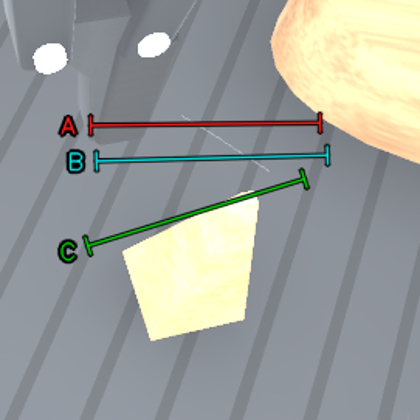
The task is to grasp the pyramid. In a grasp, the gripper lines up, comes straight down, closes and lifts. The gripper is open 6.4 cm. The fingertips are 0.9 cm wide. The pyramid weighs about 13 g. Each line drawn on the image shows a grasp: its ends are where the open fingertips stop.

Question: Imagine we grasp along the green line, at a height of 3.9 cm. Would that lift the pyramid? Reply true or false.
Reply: true
